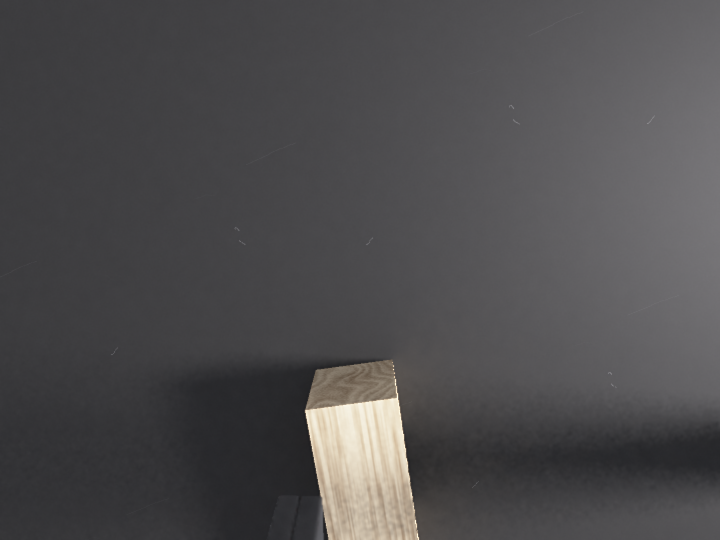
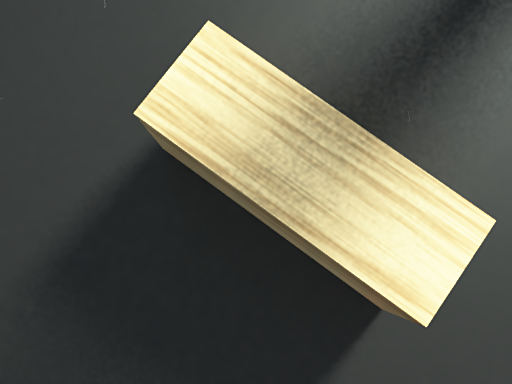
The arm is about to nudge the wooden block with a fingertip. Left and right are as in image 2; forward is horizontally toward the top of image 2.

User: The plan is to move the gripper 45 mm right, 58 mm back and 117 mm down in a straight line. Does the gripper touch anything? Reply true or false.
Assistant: false
